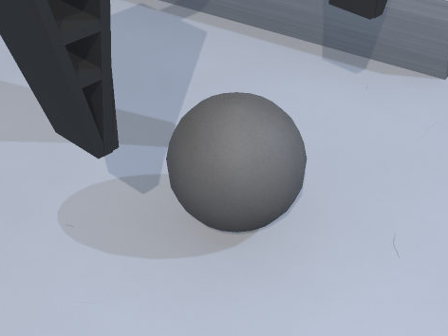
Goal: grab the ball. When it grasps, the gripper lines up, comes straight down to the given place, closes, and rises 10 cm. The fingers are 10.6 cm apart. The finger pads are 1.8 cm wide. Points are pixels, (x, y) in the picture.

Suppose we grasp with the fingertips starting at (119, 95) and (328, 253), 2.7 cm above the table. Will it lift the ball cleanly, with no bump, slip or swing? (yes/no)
yes
